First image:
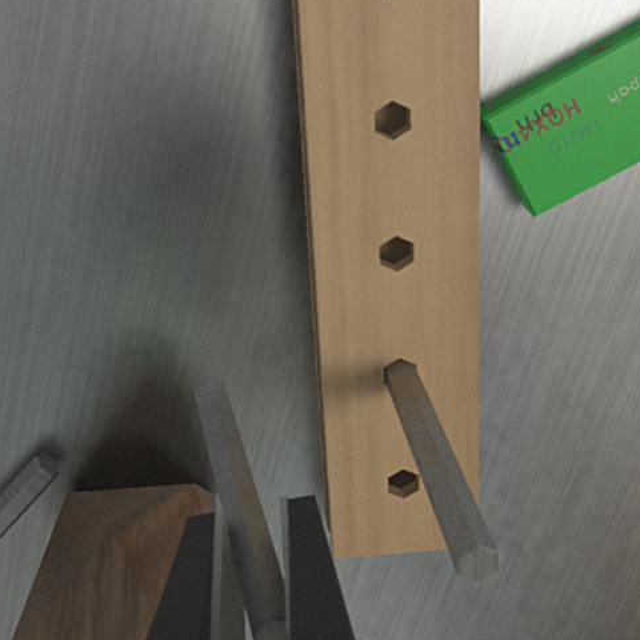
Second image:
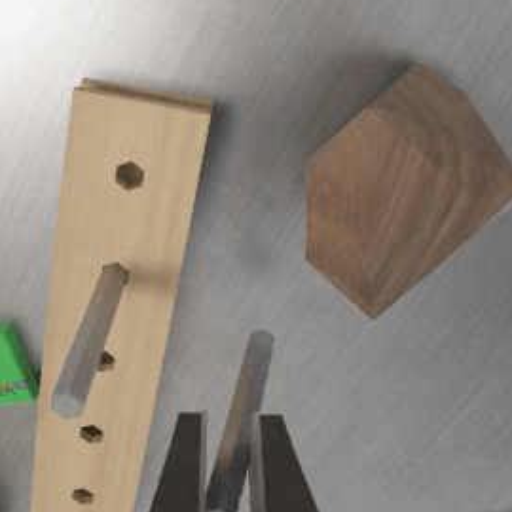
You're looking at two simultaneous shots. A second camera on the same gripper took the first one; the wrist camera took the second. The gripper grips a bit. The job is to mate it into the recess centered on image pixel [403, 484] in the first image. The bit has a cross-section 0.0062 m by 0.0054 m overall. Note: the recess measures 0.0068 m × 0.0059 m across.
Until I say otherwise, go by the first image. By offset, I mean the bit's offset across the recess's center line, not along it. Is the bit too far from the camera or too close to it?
Too close to the camera, by 32.4 mm.

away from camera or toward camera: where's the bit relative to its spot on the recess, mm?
toward camera, 32.4 mm

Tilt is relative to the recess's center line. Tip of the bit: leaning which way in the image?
Left

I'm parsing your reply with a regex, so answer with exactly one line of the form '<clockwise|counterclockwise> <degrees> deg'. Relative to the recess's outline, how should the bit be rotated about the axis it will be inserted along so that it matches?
clockwise 9 deg

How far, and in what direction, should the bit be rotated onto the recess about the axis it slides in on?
9 degrees clockwise

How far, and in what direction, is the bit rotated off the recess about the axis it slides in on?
9 degrees counterclockwise

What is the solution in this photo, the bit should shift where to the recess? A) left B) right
B

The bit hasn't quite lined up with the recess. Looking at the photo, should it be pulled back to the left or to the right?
It should be pulled back to the right.

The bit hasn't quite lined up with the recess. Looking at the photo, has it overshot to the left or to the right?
It has overshot to the left.
